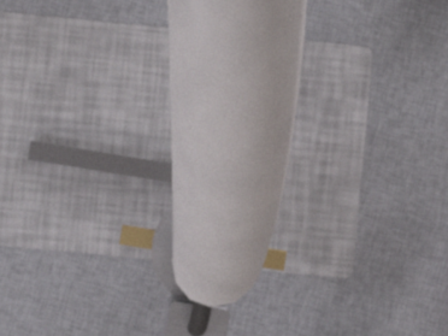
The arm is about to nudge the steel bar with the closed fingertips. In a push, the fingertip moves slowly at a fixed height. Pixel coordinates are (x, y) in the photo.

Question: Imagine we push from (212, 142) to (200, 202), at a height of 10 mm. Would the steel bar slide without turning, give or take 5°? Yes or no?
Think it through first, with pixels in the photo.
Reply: In the photo, it goes mostly down.
The center of mass is at (129, 166).
The push's line passes right of the center of mass.
Pushing down, right of the center of mass, turns it clockwise.
Answer: No
